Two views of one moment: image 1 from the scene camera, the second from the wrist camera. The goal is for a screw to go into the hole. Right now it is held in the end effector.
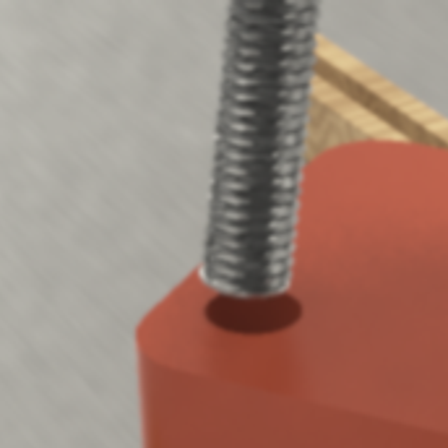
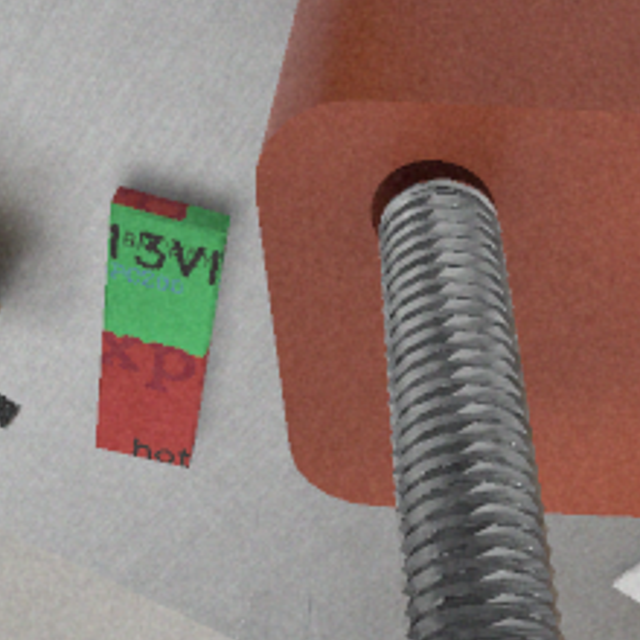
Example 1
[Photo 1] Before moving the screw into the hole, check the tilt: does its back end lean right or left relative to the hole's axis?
right
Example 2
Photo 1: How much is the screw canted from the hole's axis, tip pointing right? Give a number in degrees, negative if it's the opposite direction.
-7
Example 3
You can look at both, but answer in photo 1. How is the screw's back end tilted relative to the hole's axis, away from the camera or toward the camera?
away
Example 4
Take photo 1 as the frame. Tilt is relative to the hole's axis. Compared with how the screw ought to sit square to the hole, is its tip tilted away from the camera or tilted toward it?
Toward it
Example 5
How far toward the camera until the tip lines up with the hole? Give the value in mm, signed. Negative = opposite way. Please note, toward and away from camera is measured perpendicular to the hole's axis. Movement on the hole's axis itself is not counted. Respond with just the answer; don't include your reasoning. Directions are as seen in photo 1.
1.2
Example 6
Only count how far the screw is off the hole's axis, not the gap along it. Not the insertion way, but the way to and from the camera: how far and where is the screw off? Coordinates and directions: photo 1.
1.2 mm too far from the camera
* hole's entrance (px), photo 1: [253, 310]
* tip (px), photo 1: [244, 281]
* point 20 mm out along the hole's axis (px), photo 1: [249, 167]
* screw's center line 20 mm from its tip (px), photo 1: [260, 133]
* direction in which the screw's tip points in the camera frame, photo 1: [-0.15, 0.82, 0.56]
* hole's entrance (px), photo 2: [433, 216]
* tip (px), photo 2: [438, 225]
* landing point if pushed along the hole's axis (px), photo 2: [440, 203]
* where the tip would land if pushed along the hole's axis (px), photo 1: [245, 306]
